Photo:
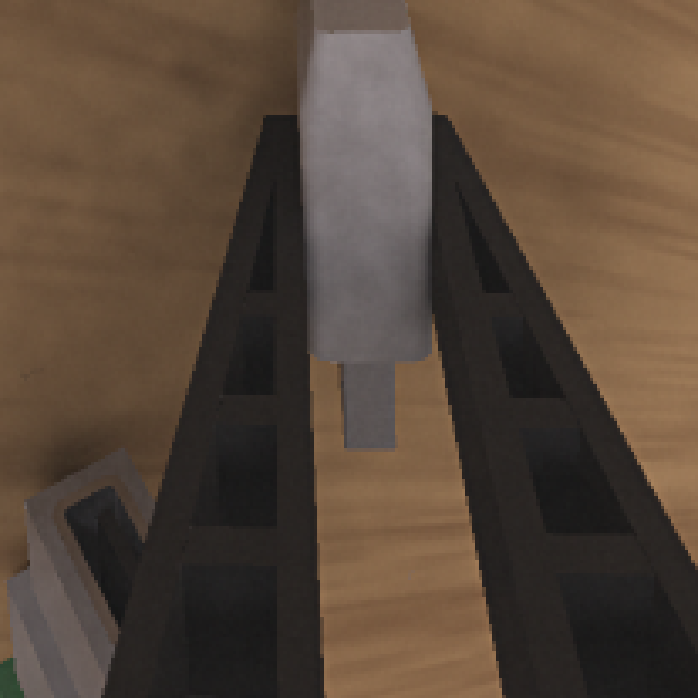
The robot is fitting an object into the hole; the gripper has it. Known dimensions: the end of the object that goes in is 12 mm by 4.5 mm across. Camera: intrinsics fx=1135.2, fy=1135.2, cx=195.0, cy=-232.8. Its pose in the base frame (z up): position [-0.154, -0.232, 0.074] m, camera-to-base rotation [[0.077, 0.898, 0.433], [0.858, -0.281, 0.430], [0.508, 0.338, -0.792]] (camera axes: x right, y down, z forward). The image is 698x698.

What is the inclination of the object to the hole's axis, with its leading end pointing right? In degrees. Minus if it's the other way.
+3
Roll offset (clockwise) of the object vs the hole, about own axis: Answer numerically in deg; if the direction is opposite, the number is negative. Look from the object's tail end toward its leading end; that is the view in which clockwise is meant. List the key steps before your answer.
Across its leading end, its midline runs from [340, 398] to [389, 398]
Matched to the hole, that would run from [345, 409] to [383, 387]
So it's rolled about 34° clockwise
Final answer: +34
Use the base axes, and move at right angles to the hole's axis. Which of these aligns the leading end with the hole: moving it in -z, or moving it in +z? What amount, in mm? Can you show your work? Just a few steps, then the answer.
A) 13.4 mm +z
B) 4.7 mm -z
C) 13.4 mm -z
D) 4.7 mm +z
Move right ≈ -22.3 mm, along [0.07, 0.83, 0.55]
Move away from the camera ≈ -9.1 mm, along [0.05, 0.55, -0.83]
z: -22.3 × 0.55 + -9.1 × -0.83 = -4.7 mm
Final answer: B
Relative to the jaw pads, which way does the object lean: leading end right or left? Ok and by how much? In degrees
right, 1°
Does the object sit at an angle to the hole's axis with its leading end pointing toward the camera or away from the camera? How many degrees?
toward, 8°
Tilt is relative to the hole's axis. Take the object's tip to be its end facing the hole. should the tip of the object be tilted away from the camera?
yes
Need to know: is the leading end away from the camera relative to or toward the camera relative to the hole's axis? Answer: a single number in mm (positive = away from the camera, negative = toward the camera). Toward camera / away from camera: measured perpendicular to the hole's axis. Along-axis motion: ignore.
+9.1
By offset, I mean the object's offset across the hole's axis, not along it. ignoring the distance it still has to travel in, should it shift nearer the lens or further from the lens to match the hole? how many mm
nearer the lens, 9.1 mm
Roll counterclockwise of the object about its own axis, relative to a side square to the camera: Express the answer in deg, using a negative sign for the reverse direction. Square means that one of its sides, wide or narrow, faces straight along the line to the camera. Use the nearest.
+4
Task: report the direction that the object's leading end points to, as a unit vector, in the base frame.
[0.98, -0.12, 0.15]
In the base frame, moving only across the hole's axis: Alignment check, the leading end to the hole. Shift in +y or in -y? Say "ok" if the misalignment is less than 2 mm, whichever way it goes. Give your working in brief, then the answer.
Move right ≈ -22.3 mm, along [0.07, 0.83, 0.55]
Move away from the camera ≈ -9.1 mm, along [0.05, 0.55, -0.83]
y: -22.3 × 0.83 + -9.1 × 0.55 = -23.5 mm
Final answer: -y
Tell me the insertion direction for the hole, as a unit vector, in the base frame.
[1.00, -0.08, 0.00]
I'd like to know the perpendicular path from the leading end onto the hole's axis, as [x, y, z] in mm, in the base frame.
[-2.0, -23.6, -4.8]
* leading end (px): [364, 398]
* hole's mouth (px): [117, 556]
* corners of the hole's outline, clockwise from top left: [61, 511], [111, 483], [177, 606], [124, 639]
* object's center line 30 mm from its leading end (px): [358, 111]
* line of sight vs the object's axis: 46°
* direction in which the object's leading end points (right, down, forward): [0.05, 0.97, 0.25]
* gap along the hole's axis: 10.1 mm
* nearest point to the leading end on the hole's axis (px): [113, 481]
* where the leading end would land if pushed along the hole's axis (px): [358, 471]
